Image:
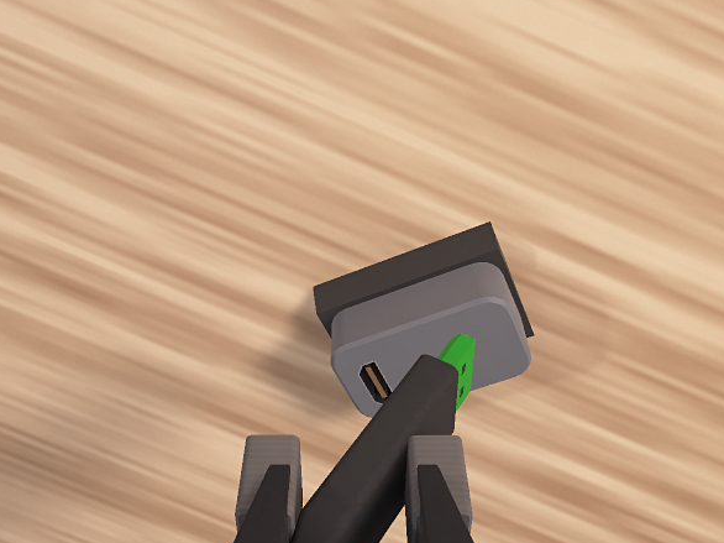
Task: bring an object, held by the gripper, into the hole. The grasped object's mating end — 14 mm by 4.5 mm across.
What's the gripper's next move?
Tilt the object's rear end 33° right and 4° to the near side, pivoting on its tip. Twist it 24° counterclockwise, as seen from its rear end. Move the object 18.6 mm left and 40.7 mm to the far side. Then guide it straight in.
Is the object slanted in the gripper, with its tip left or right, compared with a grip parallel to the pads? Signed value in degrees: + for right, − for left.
33
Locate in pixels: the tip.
x=462, y=360
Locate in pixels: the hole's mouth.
x=376, y=384
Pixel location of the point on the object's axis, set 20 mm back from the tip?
x=407, y=436
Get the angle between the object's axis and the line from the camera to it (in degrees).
52
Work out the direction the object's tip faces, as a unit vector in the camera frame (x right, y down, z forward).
[0.55, -0.57, 0.61]
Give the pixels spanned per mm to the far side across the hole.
2.9
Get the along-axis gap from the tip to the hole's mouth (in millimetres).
39.3
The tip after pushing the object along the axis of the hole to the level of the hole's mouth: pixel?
x=443, y=243
